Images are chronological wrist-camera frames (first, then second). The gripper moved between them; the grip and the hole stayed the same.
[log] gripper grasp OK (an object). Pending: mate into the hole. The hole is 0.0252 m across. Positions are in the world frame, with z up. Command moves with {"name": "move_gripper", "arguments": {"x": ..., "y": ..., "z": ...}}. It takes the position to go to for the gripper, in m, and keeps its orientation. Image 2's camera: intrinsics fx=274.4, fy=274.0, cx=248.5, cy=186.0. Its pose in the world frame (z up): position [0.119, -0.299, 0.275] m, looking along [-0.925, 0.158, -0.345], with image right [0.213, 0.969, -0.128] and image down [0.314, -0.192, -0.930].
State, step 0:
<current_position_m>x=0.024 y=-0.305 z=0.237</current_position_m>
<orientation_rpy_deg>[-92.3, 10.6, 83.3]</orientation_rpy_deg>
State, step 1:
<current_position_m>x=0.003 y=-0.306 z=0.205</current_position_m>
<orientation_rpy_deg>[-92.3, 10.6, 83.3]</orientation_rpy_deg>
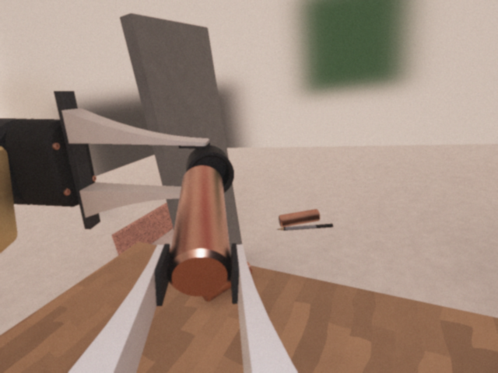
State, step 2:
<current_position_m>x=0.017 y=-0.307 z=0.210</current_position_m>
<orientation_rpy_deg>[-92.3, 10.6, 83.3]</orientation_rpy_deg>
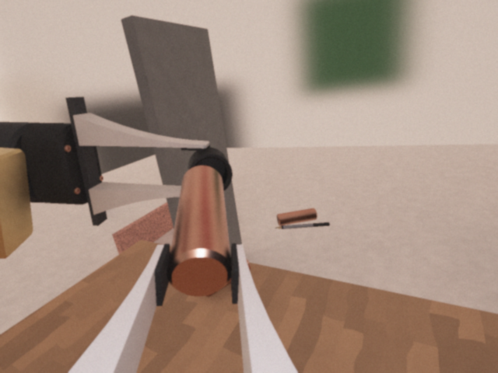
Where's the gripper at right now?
x=0.017 y=-0.307 z=0.210
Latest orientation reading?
[-92.3, 10.6, 83.3]
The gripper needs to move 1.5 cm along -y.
{"name": "move_gripper", "arguments": {"x": 0.017, "y": -0.322, "z": 0.210}}
